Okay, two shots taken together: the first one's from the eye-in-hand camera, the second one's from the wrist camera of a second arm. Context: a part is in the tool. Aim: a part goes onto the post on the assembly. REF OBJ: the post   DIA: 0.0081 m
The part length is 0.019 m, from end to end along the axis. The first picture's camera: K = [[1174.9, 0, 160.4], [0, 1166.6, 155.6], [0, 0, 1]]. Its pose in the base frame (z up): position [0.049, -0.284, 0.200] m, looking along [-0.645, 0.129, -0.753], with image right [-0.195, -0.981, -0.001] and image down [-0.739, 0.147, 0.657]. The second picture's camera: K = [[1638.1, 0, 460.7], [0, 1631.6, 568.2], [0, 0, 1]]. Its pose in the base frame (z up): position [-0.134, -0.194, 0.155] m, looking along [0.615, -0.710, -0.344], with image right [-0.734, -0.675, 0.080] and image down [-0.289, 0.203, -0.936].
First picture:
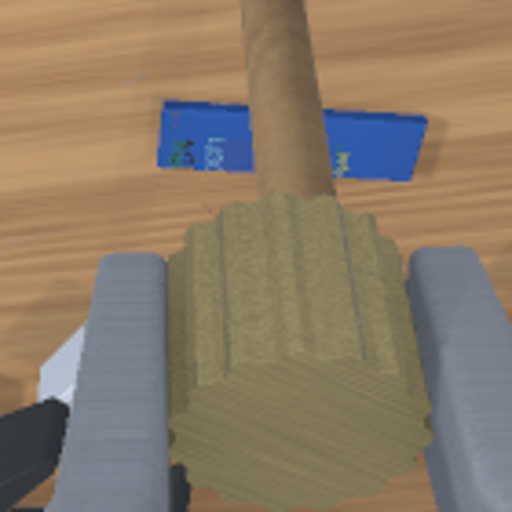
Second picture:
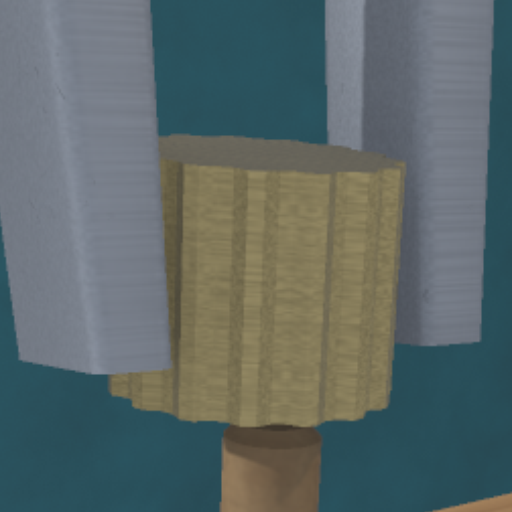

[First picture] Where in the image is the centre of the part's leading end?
(282, 276)
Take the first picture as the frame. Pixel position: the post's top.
(304, 253)
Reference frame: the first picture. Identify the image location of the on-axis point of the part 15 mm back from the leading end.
(295, 402)
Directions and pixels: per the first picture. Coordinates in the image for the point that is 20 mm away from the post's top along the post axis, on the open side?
(325, 420)
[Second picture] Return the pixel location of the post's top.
(273, 421)
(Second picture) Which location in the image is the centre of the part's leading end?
(250, 389)
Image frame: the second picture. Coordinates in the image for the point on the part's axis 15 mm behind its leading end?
(257, 202)
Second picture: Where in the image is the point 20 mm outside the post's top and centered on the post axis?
(283, 175)
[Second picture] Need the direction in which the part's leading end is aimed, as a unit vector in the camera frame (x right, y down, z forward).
[-0.08, 0.94, 0.34]
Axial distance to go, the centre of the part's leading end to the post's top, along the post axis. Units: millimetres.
3.0 mm
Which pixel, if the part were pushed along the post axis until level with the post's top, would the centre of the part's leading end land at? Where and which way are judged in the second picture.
(249, 424)
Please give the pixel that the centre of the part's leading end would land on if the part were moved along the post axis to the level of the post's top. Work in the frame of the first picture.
(280, 255)
